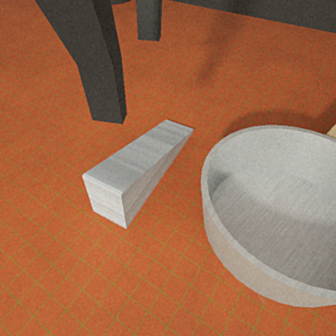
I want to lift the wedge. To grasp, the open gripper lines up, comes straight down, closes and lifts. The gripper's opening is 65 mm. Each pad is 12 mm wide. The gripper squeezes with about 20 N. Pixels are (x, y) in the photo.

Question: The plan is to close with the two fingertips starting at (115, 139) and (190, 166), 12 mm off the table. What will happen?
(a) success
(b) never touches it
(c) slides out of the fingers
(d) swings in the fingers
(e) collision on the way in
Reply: a
